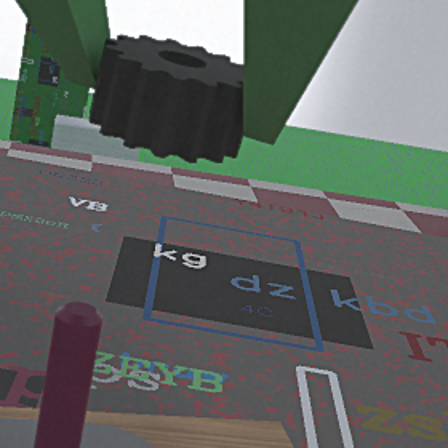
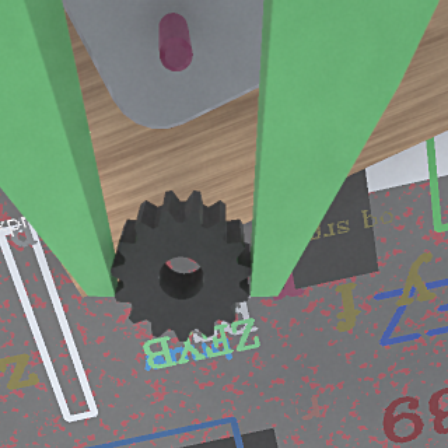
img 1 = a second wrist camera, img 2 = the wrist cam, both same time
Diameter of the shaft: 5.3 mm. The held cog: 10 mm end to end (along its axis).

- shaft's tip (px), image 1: (80, 308)
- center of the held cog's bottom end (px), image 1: (164, 132)
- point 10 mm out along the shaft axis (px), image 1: (94, 224)
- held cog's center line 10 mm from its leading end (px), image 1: (182, 61)
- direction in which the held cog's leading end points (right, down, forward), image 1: [-0.25, 0.92, 0.32]
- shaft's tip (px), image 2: (176, 55)
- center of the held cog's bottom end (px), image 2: (184, 253)
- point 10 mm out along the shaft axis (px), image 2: (177, 70)
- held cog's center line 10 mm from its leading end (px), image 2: (181, 277)
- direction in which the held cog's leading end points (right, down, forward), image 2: [0.00, -0.44, 0.90]
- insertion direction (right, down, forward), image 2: [-0.07, -0.49, 0.87]
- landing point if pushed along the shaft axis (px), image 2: (181, 217)
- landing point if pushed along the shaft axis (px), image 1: (145, 238)
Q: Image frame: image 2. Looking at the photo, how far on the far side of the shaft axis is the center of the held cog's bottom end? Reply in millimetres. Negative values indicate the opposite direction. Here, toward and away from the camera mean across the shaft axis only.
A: 27.0
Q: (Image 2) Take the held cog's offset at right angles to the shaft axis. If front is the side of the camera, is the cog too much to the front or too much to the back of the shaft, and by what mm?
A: Too much to the back, 27.0 mm.
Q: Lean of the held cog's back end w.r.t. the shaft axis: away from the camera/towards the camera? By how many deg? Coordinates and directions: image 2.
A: towards, 3.7 deg
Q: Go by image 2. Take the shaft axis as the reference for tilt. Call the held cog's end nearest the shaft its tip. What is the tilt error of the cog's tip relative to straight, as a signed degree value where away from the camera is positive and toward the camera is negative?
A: +3.7°
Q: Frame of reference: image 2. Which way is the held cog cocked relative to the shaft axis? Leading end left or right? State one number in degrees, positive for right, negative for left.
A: 3.8
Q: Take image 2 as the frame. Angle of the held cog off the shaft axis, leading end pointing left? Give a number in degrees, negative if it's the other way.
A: -3.8
